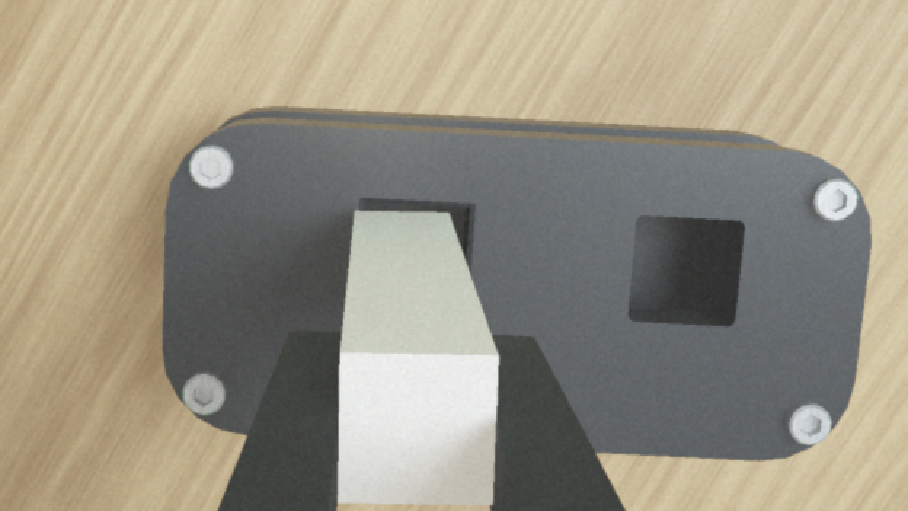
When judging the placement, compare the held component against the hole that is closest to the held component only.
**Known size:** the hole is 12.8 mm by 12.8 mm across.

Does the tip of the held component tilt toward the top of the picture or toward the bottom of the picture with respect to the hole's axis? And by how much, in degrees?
0.0 degrees
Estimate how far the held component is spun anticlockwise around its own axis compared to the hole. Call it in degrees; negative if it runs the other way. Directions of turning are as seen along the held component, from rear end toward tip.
+1.9
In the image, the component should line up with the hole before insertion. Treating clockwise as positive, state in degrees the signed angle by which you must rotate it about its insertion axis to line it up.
+1.9°
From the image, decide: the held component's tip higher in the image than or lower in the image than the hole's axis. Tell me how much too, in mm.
0 mm
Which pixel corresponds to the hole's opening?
(414, 257)
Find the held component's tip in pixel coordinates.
(400, 257)
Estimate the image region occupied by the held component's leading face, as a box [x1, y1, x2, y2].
[353, 210, 448, 303]
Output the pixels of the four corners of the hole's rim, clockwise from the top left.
(364, 203), (470, 208), (463, 311), (359, 305)
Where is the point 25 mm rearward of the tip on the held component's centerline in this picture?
(405, 309)
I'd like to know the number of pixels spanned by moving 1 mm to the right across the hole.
8.2
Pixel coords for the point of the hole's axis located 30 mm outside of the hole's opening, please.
(424, 322)
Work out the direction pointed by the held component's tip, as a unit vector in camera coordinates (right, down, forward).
[0.00, -0.16, 0.99]
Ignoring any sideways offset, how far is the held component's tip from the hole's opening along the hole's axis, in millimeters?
Unclear from nearly end-on: probably 0 to 13 mm. A side view would help.
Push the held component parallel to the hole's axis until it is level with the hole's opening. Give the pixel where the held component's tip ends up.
(400, 254)
